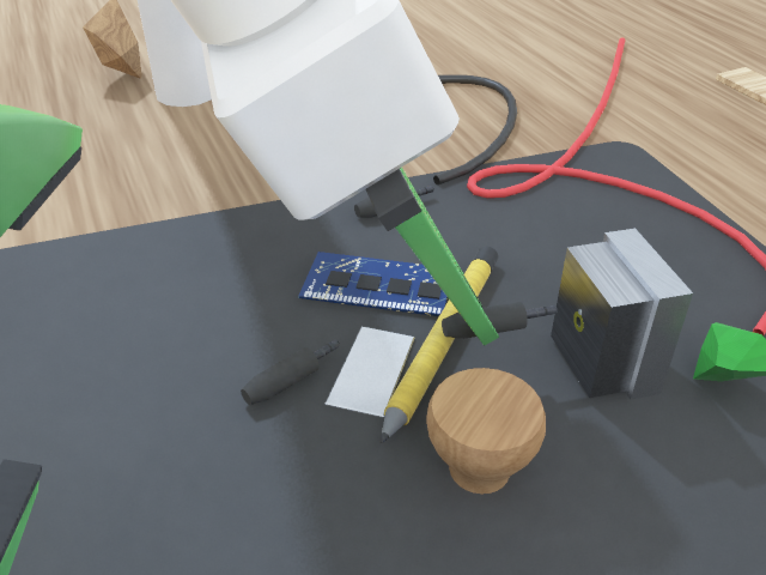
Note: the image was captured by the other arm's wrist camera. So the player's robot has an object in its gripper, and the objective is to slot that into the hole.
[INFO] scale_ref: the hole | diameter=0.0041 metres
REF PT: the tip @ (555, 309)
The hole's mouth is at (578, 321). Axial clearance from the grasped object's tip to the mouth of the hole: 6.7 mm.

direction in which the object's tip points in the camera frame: [0.97, -0.15, 0.19]
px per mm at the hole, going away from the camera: 1.1
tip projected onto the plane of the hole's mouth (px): (571, 306)
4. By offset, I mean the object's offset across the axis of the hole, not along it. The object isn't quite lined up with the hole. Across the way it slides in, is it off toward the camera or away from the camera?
away
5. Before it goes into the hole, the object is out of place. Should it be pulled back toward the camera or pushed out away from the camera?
Pulled back
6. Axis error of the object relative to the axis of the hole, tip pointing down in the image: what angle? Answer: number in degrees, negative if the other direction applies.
0.0
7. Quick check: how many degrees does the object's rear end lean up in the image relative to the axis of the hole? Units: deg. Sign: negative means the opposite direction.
0.0
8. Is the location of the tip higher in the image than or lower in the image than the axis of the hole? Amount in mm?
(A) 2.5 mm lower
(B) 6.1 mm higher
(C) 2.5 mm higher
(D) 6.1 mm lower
B
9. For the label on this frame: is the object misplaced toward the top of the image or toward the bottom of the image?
Top
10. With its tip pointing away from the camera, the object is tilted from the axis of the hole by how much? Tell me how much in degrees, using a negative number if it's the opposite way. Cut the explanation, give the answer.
0.0
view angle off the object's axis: 66.8°
